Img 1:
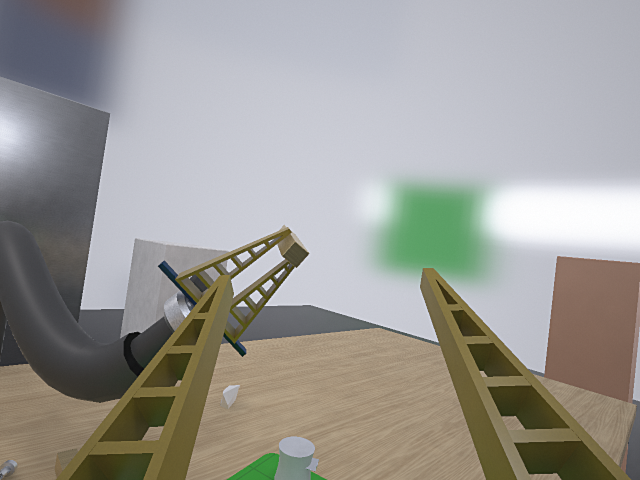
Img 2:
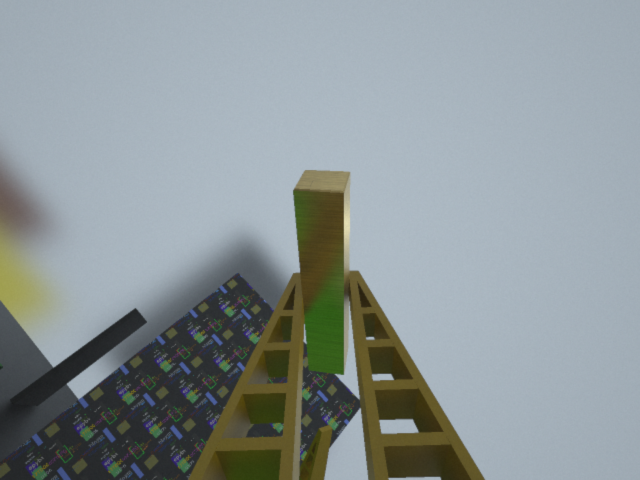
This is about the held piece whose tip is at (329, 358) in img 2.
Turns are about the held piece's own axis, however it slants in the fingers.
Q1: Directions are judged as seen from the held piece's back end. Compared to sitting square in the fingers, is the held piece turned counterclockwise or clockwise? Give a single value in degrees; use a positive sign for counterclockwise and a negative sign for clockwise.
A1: -11
